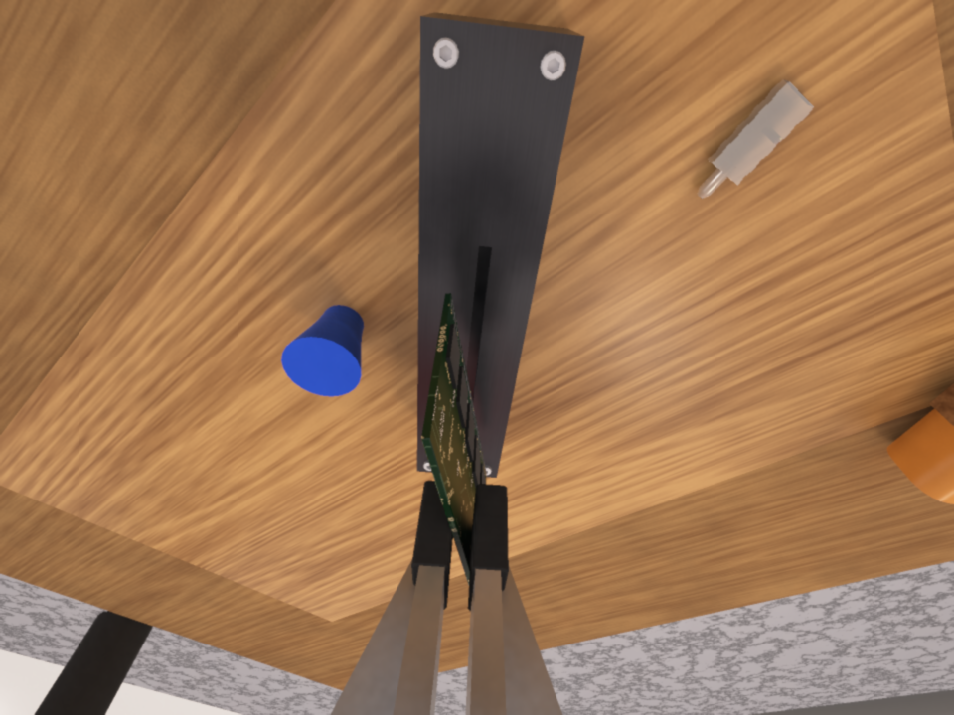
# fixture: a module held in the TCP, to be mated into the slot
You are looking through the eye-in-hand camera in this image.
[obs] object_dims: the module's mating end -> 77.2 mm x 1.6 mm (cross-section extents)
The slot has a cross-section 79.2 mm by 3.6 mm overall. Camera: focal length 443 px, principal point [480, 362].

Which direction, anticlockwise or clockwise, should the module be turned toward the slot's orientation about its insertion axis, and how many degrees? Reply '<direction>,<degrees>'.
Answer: clockwise,13
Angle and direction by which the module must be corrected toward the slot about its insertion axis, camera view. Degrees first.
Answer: 13° clockwise
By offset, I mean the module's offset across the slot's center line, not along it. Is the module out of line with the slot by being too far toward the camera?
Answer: No
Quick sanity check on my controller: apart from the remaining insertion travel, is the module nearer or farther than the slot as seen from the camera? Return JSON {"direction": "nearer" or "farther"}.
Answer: {"direction": "farther"}
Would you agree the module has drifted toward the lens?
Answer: No
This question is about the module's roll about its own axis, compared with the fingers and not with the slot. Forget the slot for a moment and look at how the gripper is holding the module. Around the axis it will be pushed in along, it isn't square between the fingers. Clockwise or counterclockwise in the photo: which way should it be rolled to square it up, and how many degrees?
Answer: clockwise, 11 degrees
